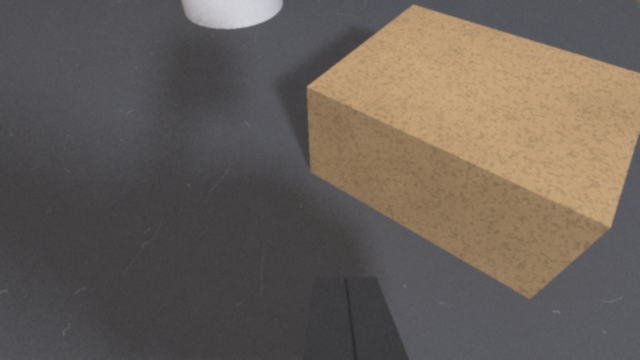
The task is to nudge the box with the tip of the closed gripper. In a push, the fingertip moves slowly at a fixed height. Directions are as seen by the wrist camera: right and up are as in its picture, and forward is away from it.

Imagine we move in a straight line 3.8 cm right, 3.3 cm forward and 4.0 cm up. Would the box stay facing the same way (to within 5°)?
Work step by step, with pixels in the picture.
The push goes from (345, 297) to (431, 174).
In the picture, it goes mostly up.
The center of mass is at (463, 130). Projected to the push's height, it's at (459, 140).
The push's line passes through the center of mass.
Pushing up, through the center of mass, slides it with almost no turn.
Answer: Yes
